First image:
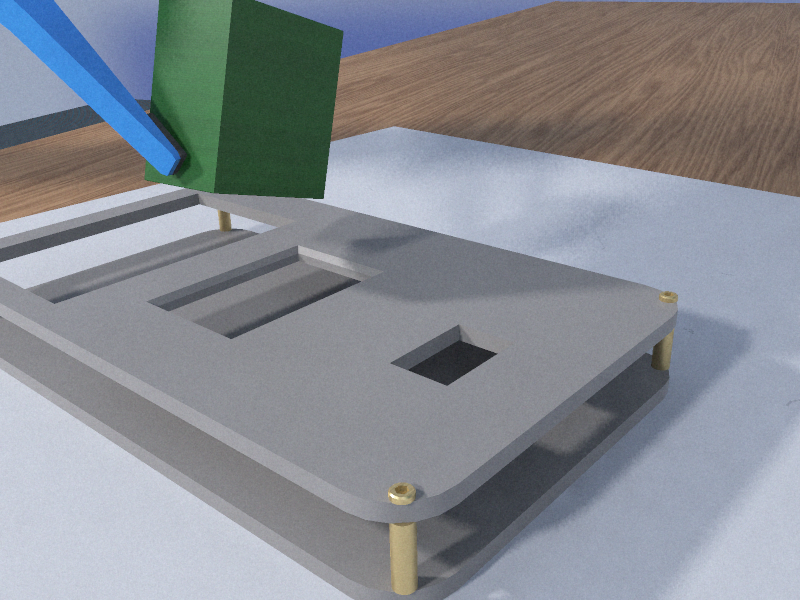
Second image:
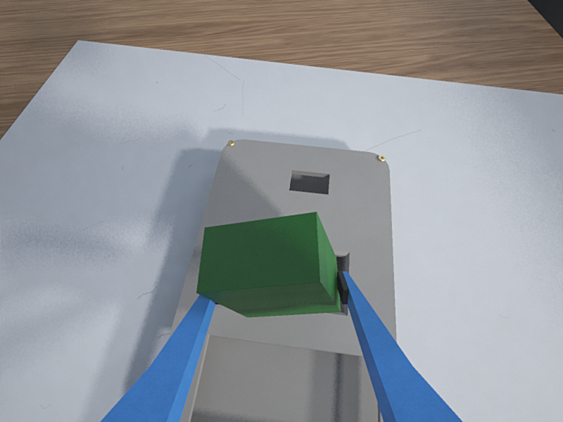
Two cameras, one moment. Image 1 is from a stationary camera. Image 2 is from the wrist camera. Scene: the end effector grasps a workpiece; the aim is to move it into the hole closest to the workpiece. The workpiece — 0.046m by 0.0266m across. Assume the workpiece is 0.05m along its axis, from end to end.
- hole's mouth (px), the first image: x=269, y=286
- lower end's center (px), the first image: x=238, y=190
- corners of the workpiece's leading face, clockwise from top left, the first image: x=144, y=180, x=258, y=187, x=323, y=199, x=213, y=193
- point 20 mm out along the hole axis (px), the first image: x=262, y=219
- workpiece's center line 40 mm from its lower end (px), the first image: x=253, y=48
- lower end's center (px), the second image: x=292, y=287
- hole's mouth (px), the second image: x=299, y=276
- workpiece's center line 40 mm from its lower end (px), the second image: x=265, y=260
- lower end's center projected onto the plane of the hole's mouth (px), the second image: x=290, y=299
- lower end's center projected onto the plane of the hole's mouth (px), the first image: x=247, y=271

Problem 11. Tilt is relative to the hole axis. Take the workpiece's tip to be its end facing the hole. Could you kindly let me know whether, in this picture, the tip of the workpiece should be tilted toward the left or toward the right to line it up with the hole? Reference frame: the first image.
The tip should be tilted toward the right.

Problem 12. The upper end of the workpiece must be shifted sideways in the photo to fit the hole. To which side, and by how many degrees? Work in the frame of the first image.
Left, 12°

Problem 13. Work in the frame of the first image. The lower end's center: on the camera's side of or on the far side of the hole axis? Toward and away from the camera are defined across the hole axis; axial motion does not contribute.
far side

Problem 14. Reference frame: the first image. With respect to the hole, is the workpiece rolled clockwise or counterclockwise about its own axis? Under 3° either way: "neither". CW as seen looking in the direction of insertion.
counterclockwise

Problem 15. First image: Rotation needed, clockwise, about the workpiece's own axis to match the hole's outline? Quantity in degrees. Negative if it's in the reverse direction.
7

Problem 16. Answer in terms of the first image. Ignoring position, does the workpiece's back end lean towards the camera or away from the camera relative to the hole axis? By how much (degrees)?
away, 12°

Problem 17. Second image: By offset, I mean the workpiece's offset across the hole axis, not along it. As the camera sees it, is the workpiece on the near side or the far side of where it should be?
the near side

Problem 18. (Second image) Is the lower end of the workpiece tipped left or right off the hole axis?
right

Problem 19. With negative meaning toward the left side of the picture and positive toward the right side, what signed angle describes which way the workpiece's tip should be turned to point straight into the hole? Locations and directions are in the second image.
-17°
